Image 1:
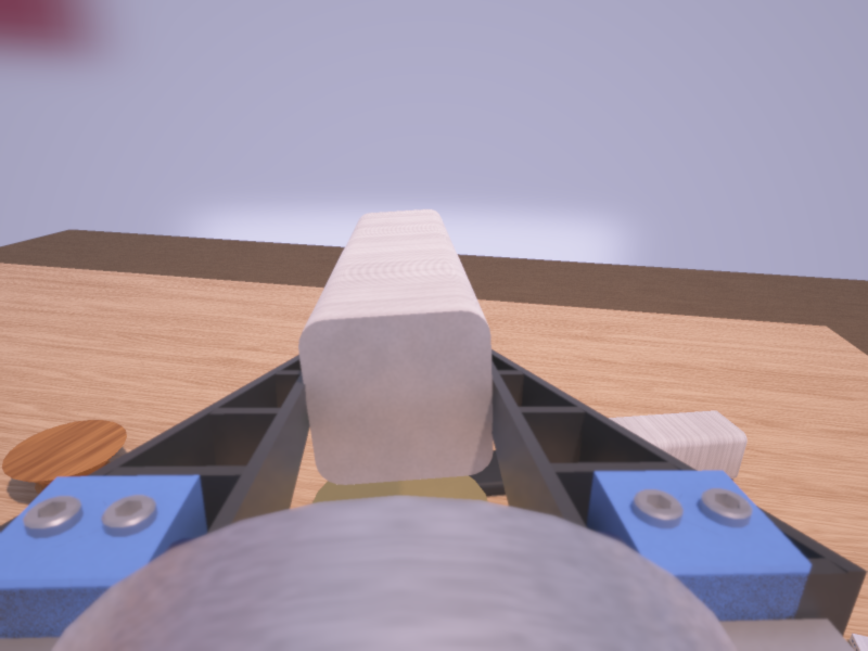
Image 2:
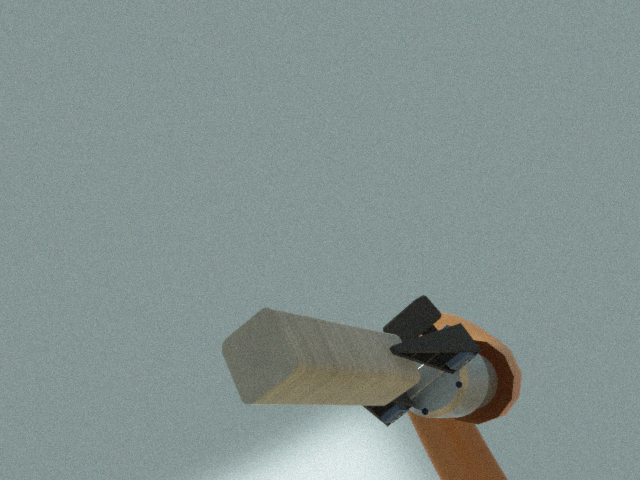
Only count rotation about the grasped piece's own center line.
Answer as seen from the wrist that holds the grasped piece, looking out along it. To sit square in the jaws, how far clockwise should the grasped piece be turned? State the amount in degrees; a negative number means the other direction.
4
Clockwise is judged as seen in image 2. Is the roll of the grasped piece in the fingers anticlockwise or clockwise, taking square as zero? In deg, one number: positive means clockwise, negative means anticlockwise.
4
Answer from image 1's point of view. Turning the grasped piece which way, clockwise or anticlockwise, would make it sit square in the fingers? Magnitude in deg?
clockwise, 4°
